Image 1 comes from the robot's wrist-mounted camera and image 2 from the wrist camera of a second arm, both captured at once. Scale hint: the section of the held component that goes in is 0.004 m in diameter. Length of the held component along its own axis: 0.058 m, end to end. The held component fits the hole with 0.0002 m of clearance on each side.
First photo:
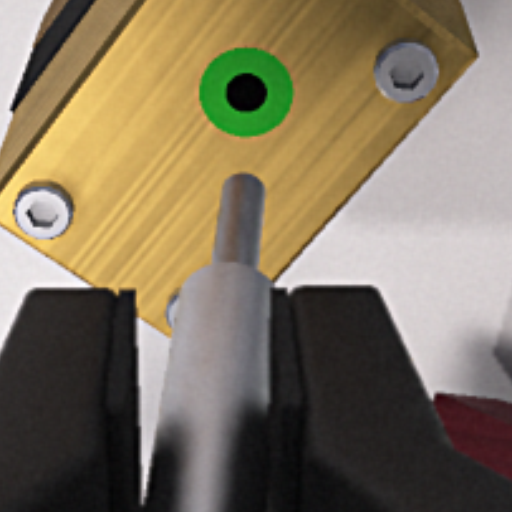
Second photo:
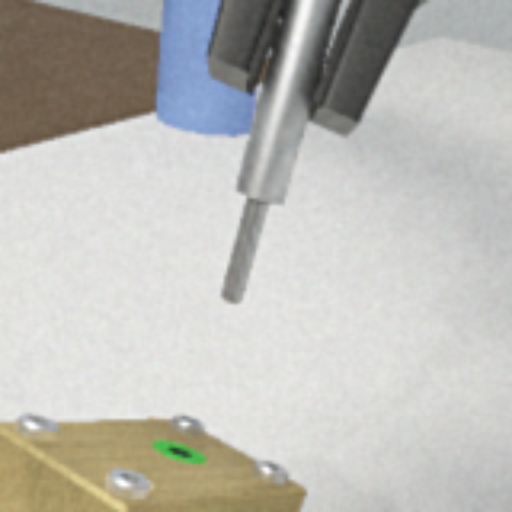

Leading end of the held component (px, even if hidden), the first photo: (244, 188)
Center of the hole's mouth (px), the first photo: (246, 92)
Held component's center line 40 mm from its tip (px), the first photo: (207, 492)
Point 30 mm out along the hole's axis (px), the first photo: (242, 219)
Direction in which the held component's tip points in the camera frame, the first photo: [0.08, -0.63, 0.78]
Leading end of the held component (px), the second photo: (230, 301)
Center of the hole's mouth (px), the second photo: (179, 452)
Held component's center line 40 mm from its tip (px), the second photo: (297, 56)
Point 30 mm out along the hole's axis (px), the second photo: (233, 289)
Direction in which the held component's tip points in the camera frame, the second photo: [-0.30, 0.88, 0.36]
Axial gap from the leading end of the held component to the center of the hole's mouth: 28 mm
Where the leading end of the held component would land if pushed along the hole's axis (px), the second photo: (181, 449)
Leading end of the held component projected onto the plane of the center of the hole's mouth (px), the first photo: (247, 76)

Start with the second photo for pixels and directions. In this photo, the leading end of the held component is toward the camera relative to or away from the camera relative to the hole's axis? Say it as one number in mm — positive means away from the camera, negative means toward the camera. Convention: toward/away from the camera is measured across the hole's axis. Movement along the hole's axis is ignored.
2

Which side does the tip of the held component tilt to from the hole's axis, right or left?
Right

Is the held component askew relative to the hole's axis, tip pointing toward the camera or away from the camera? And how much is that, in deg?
Away, 5.9°
